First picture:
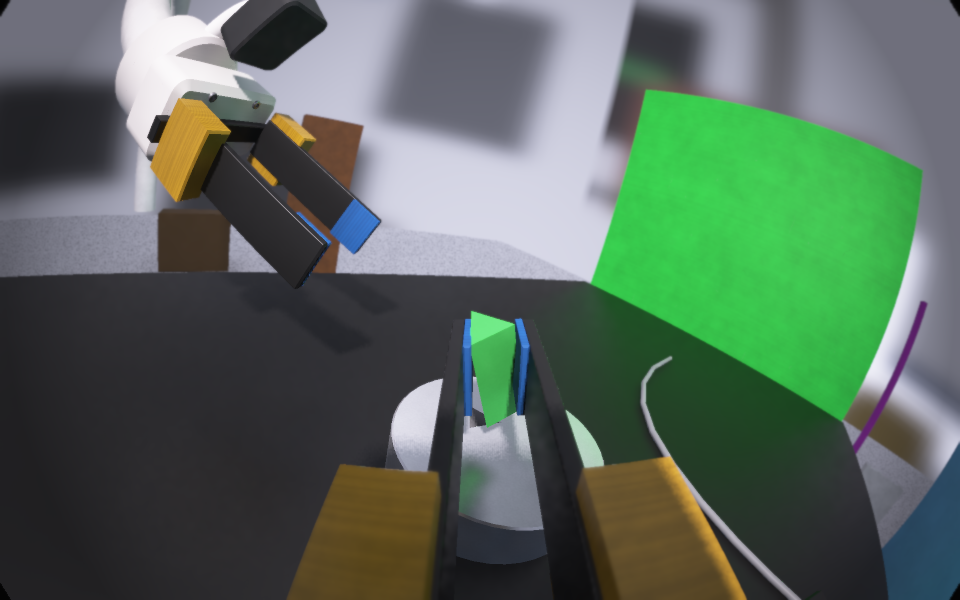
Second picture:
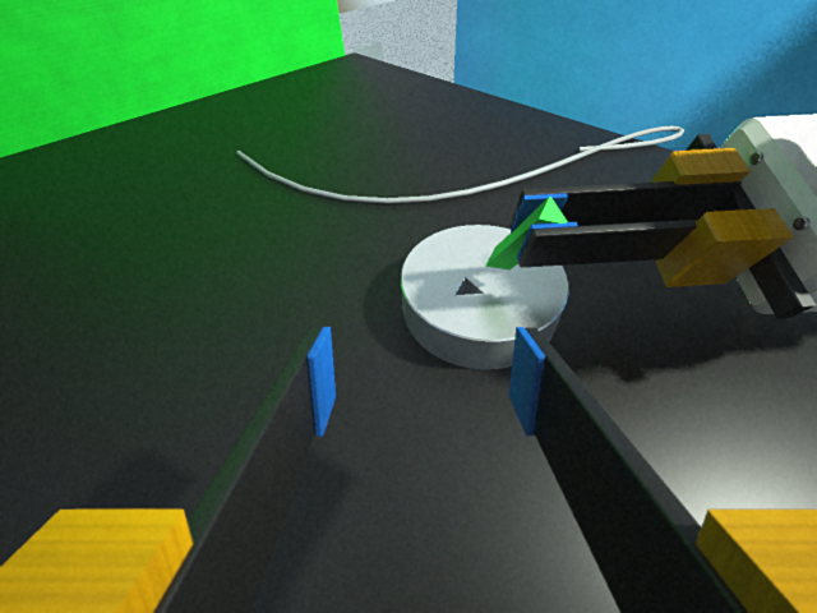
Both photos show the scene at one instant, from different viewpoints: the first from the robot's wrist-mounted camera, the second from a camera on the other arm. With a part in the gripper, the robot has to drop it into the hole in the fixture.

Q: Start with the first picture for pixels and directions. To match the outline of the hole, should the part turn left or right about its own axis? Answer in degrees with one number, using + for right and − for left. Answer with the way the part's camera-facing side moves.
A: 0
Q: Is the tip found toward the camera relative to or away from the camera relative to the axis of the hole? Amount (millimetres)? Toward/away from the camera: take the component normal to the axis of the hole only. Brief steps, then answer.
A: The first picture: tip at (498, 411), hole at (480, 418)
The second picture: tip at (496, 260), hole at (468, 288)
Let g be the gap along the axis, d the offset away from the first picture's camera, and s the offset to the right in the first picture
s ≈ 5.5 mm
In the first picture it looks 4.5 mm out along the axis: 0.8 g + 0.6 d - 0.01 s = 4.5
In the second picture it looks 12.3 mm across the axis (right is positive): -1.0 d - 0.01 s = 12.3
Solving: g = 15.0 mm, d = -12.4 mm
Final answer: Toward, 12.4 mm
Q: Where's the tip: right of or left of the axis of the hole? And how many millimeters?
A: Right, 5.5 mm
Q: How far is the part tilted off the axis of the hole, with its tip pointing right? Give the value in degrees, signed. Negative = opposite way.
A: +16
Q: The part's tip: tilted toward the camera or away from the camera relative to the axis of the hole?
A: Away
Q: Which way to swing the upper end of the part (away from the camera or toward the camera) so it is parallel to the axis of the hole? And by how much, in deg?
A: Away, 25°
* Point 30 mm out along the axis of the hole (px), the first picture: (501, 356)
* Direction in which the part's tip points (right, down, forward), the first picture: [0.12, 0.78, 0.62]
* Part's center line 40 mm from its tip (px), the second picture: (549, 215)
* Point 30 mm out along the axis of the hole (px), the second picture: (473, 241)
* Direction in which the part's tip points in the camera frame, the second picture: [-0.31, 0.34, 0.89]
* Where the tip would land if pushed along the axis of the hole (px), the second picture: (492, 282)
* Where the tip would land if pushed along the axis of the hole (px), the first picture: (487, 440)
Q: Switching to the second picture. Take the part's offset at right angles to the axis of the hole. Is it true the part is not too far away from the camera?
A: No
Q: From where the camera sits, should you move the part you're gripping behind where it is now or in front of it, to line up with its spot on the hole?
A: In front
